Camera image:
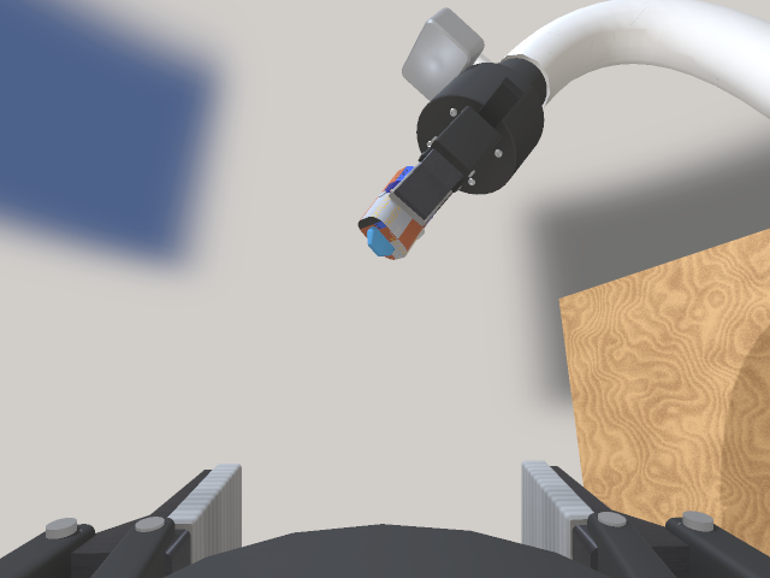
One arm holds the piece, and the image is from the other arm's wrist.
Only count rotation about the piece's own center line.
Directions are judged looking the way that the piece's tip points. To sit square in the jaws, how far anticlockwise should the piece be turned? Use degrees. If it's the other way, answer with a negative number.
-20
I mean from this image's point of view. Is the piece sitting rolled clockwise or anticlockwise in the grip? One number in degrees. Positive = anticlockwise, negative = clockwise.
-20
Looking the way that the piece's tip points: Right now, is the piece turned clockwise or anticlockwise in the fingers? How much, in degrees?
anticlockwise, 20°
